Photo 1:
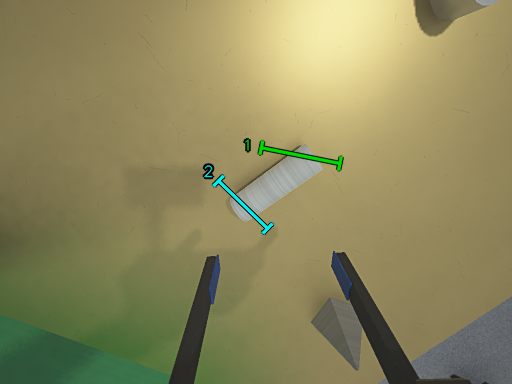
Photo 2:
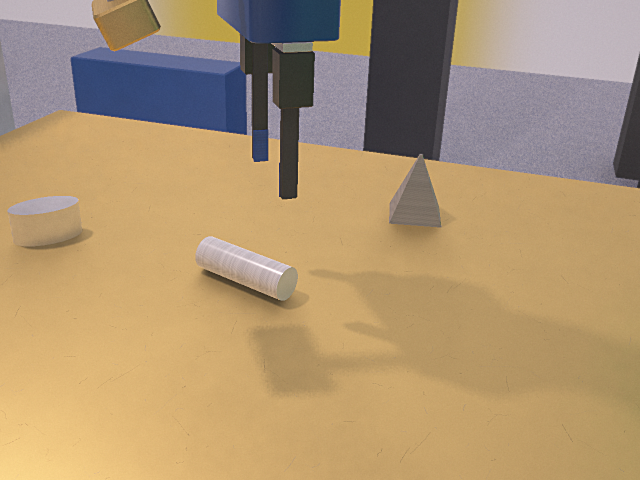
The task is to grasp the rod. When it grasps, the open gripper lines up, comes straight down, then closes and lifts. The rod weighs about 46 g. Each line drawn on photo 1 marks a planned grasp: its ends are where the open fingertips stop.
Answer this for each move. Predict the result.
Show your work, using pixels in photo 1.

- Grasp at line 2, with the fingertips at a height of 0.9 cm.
Open fingertips: (218, 180) and (267, 228)
Way in: clear.
The fingers overlap it by 1.9 cm from their tips.
Width at the pads: 2.7 cm
Once gripped, the pads press on it head-on.
Weight: about 46 g
Center of mass: (274, 184), 4.0 cm horizontally from the middle of where it's gripped
The pads can hold that.
Answer: It's held firmly, and lifts cleanly.
